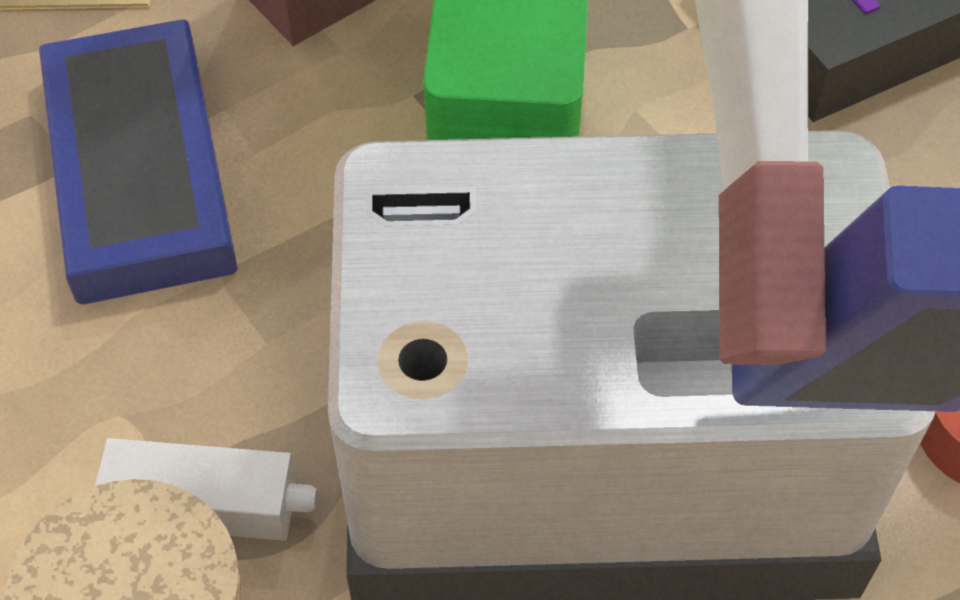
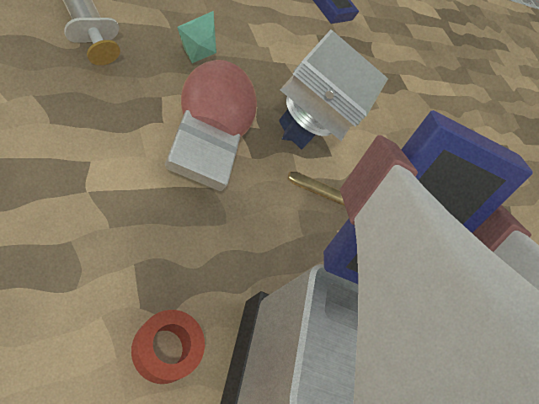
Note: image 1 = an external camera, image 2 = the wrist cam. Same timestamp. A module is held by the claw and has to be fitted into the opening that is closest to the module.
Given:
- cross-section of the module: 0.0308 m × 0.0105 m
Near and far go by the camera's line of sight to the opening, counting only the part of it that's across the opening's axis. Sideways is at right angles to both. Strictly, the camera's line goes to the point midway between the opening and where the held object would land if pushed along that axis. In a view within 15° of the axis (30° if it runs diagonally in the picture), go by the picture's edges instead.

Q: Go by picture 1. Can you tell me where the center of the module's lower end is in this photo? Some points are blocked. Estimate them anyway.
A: (846, 369)
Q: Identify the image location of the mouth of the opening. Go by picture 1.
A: (758, 350)
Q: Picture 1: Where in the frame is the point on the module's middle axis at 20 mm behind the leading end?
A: (901, 335)
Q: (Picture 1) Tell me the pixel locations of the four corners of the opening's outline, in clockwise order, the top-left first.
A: (631, 312), (871, 306), (889, 390), (640, 397)
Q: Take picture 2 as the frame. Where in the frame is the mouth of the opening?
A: (366, 315)
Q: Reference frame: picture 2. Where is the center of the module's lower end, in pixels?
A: (362, 276)
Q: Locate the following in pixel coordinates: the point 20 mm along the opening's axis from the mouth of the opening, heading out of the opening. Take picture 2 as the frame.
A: (405, 299)
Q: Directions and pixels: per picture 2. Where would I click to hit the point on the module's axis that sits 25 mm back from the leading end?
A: (406, 226)
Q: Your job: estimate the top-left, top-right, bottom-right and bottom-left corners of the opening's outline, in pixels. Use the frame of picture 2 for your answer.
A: (328, 280), (404, 313), (403, 350), (323, 317)
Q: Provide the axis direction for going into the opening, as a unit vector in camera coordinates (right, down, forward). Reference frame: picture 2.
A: [-0.45, 0.45, 0.77]
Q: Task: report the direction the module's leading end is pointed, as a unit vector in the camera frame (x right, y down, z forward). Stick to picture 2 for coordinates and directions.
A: [-0.43, 0.71, 0.56]
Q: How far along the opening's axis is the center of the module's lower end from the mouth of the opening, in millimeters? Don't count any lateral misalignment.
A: 9 mm
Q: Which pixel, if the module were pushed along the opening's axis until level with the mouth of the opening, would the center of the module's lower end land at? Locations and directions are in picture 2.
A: (347, 284)
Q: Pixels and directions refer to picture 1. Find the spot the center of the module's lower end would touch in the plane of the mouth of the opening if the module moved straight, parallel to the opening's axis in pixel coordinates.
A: (833, 402)
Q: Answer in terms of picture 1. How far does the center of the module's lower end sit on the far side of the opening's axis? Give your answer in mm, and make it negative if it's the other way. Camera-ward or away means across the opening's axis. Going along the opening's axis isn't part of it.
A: -4
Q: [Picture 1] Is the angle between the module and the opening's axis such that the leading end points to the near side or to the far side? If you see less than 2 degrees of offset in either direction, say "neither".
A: Far side
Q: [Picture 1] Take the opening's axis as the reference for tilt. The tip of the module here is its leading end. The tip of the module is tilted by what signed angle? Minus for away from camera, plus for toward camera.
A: -16°
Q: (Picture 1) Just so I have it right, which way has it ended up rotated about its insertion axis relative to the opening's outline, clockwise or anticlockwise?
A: Clockwise
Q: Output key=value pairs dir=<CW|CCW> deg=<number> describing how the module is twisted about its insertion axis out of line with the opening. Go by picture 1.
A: dir=CW deg=2
